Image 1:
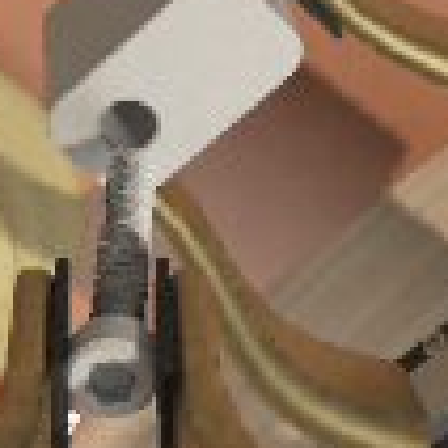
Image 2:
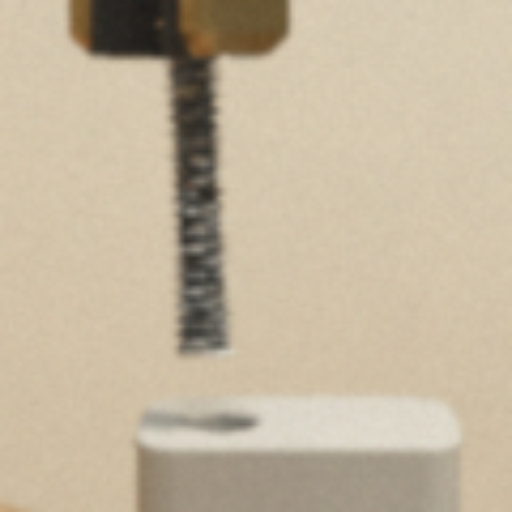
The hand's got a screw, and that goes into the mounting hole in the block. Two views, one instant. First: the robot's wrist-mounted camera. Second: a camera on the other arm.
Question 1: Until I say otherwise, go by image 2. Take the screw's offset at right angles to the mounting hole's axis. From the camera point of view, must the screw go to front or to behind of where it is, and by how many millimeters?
To behind, 1.4 mm
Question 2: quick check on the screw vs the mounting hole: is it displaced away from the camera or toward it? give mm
toward the camera, 1.4 mm
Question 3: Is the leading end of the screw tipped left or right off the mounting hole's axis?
right
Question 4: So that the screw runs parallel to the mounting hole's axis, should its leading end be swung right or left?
left
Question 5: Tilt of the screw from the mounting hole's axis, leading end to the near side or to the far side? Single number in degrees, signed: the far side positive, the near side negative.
-7
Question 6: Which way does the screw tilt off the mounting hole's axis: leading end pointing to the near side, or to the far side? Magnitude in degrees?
7° to the near side
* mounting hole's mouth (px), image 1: (127, 127)
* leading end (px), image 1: (131, 171)
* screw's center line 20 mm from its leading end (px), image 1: (123, 254)
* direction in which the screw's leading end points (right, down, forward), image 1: [0.04, -0.40, 0.92]
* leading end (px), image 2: (205, 355)
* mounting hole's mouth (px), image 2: (221, 420)
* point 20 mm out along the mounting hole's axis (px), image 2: (218, 225)
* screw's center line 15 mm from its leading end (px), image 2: (198, 204)
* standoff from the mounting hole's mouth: 7.2 mm
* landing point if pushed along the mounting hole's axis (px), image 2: (206, 425)
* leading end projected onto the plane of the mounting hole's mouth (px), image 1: (127, 142)
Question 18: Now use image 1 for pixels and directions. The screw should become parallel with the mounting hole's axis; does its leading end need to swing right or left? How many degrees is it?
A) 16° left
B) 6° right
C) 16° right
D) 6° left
D
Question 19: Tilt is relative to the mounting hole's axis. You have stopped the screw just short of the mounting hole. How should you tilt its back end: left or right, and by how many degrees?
Right, 6°
